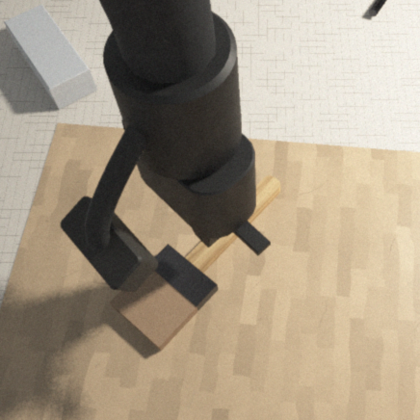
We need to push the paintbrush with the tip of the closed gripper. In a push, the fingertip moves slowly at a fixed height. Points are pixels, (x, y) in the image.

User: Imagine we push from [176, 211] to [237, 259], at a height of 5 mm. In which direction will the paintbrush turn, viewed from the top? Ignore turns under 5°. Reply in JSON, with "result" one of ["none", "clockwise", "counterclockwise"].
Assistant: {"result": "clockwise"}
